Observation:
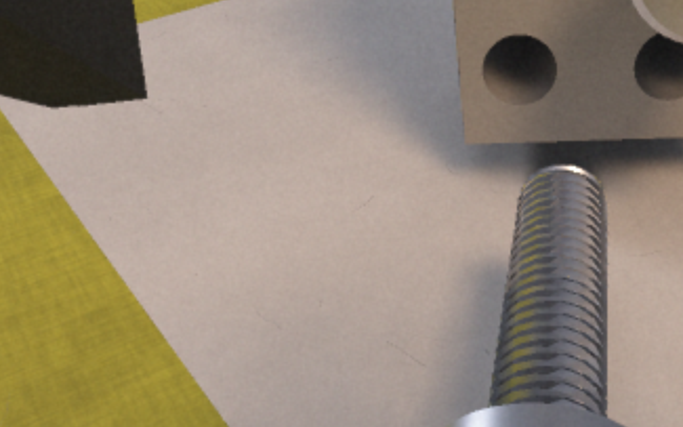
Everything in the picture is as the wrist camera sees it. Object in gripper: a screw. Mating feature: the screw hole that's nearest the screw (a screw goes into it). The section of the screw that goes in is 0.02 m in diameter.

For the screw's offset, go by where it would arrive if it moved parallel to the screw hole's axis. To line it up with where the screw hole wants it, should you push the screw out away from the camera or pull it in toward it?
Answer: Pull in
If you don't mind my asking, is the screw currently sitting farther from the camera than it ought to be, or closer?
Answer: farther
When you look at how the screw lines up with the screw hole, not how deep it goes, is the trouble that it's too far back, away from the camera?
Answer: Yes
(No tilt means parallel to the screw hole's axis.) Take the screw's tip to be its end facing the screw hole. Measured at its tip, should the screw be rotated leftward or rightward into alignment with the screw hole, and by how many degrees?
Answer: Leftward, 4.9°
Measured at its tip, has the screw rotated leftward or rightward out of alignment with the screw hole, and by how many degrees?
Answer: Rightward, 4.9°
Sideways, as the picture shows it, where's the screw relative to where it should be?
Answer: Too far right
